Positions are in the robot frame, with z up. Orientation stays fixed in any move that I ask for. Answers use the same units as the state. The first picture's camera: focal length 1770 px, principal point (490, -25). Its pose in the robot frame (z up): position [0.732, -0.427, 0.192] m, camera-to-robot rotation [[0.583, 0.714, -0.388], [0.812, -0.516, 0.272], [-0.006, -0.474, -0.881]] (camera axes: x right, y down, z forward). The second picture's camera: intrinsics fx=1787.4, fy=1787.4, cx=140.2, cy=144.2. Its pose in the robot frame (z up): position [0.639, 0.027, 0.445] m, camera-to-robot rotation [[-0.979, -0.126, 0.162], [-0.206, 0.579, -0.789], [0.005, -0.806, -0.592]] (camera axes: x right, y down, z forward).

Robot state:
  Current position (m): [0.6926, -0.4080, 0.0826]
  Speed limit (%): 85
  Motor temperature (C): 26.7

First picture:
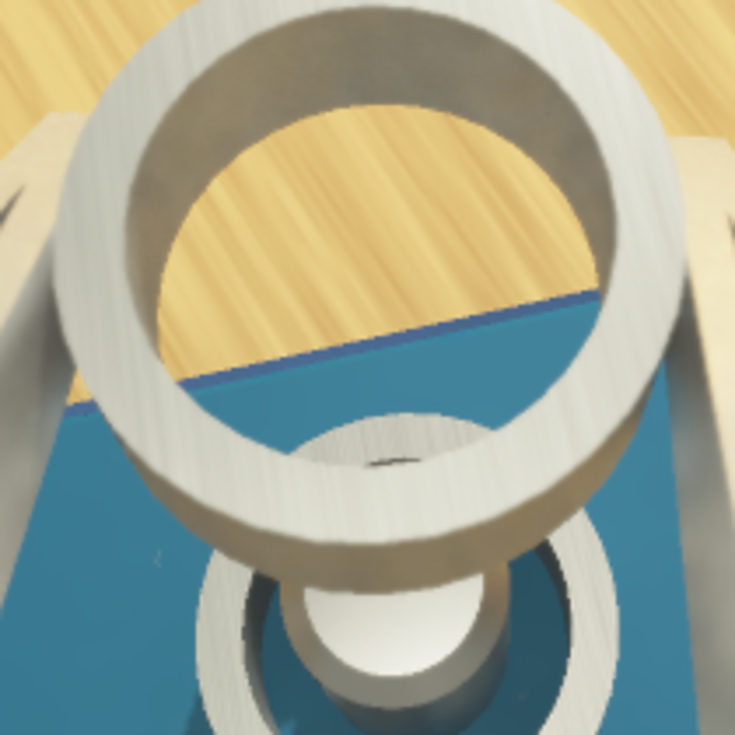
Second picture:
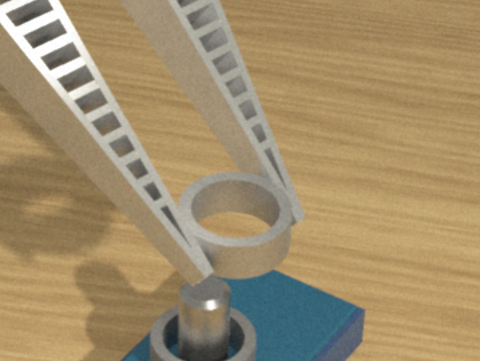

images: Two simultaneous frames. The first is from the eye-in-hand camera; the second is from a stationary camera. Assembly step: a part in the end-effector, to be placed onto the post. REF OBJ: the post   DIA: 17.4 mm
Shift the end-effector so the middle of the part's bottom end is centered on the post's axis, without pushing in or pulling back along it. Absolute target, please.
[0.7024, -0.4155, 0.0826]
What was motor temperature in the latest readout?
26.7 C
